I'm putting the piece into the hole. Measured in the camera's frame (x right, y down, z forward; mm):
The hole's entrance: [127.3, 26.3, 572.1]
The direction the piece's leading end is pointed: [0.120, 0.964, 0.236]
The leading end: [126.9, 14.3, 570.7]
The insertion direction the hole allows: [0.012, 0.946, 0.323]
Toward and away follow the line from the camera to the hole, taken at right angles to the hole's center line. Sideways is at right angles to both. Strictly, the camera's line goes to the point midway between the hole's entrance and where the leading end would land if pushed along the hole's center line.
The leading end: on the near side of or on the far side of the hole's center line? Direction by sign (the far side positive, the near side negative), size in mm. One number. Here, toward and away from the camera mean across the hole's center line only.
2
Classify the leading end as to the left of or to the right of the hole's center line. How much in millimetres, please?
1 mm left
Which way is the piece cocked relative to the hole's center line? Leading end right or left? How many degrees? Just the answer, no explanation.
7 degrees right
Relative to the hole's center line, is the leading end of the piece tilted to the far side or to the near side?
near side
